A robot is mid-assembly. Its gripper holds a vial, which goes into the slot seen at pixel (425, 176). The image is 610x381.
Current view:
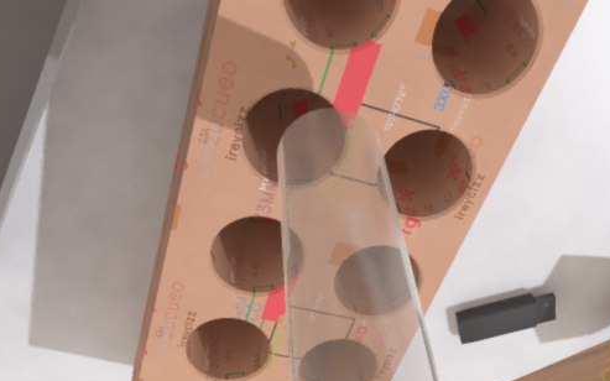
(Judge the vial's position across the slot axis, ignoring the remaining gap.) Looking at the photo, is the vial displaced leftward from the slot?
Yes
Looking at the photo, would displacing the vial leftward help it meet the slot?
No
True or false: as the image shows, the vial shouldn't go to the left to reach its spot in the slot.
True
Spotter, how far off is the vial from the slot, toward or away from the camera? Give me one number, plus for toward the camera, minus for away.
+26.9 mm
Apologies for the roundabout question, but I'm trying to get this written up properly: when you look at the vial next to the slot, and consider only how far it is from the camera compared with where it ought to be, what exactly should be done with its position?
Move it farther from the camera
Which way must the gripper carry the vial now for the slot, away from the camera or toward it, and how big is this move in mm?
Away from the camera, 26.9 mm.
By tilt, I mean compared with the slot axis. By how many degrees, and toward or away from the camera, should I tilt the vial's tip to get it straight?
2 degrees, away from the camera.
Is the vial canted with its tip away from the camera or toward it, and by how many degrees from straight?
Tip toward the camera, 2°
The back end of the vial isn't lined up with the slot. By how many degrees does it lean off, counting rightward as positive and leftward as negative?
-2°
